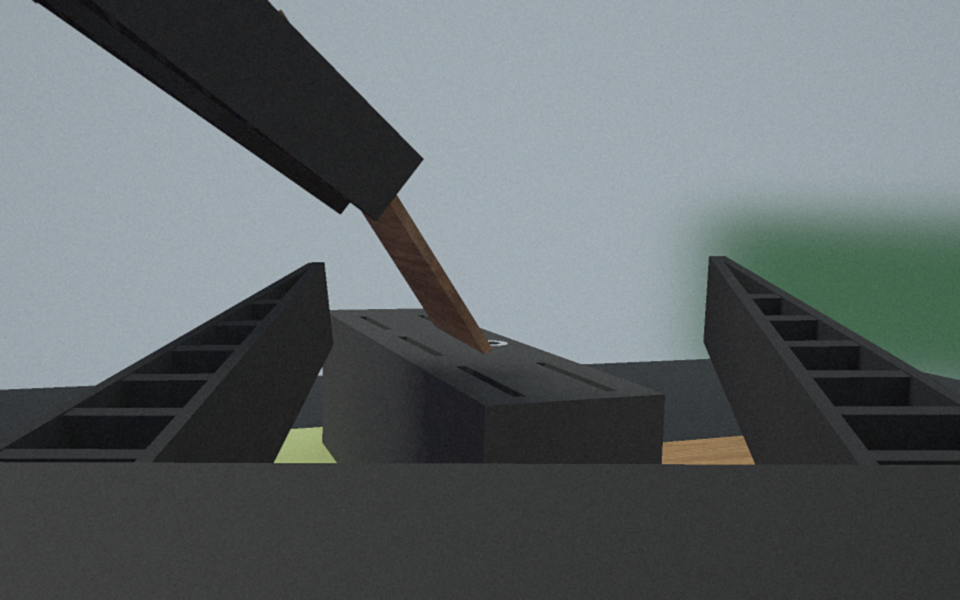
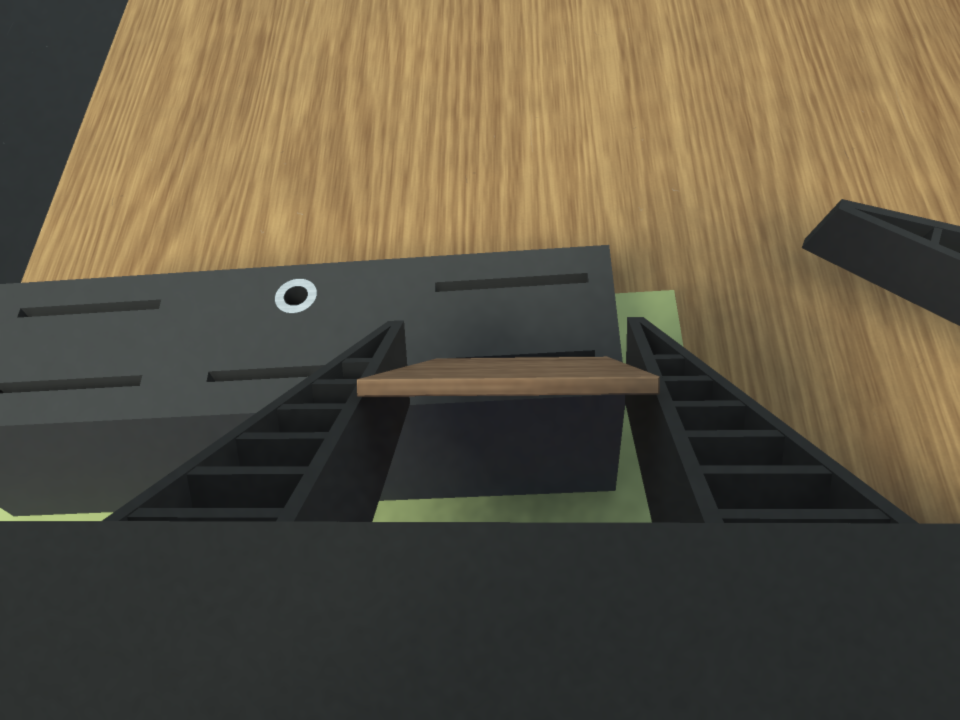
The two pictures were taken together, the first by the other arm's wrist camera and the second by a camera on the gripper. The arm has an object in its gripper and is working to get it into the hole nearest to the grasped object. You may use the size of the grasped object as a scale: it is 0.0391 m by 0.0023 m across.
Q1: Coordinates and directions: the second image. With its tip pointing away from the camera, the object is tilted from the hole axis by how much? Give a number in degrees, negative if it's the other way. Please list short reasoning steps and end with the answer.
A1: Tip at (520,362)
50 mm back along its center line: (514,373)
If it were straight, that would be at (506,213)
The difference has a component of 130.1 px nearer to the camera
At about 4.64 px/mm, that's 130.1 / 4.64 = 28.0 mm
Its rear end leans asin(28.0 / 50) = 34° that way, so its tip points further from the camera
So: 34
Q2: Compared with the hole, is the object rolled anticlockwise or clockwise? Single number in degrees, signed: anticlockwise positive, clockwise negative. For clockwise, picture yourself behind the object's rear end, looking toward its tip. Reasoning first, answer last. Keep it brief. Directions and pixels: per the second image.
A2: Across its tip, its midline runs from (435,363) to (607,361)
Matched to the hole, that would run from (435,367) to (607,357)
So it's rolled about 2° clockwise
So: -2
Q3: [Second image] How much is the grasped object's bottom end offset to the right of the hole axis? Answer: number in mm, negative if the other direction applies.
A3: 1.7
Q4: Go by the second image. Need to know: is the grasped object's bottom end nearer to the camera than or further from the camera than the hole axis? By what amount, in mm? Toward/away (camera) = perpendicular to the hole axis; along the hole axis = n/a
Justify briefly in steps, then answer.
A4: The second image: tip at (520,362), hole at (513,360)
The first image: tip at (461,337), hole at (487,380)
Let g be the gap along the axis, d the offset away from the second image's camera, and s the offset to the right in the second image
s ≈ 1.7 mm
In the second image it looks -0.8 mm out along the axis: 0.53 g + 0.84 d - 0.01 s = -0.8
In the first image it looks 10.1 mm out along the axis: 0.98 g + 0.08 d - 0.17 s = 10.1
Solving: g = 11.3 mm, d = -8.0 mm
So: Nearer, 8.0 mm
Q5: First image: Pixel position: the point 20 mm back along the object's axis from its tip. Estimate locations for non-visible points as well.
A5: (418,269)
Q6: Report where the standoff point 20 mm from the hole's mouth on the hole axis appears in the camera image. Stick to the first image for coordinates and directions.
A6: (489,300)
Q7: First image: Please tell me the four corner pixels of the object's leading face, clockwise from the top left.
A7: (435,327), (442,322), (493,349), (485,355)
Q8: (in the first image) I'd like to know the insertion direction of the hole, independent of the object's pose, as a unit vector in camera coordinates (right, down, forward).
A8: [-0.02, 0.99, 0.10]
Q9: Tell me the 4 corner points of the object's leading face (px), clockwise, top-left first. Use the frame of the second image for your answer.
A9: (435,358), (607,356), (607,366), (435,368)
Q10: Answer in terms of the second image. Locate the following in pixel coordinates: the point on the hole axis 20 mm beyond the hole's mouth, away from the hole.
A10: (508,312)
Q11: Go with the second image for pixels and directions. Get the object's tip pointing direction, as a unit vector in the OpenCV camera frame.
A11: [0.07, -0.03, 1.00]
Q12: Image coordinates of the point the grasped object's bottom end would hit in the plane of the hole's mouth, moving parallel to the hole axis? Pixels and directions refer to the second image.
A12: (523,387)
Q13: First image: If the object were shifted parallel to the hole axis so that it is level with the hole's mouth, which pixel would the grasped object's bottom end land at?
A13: (460,383)
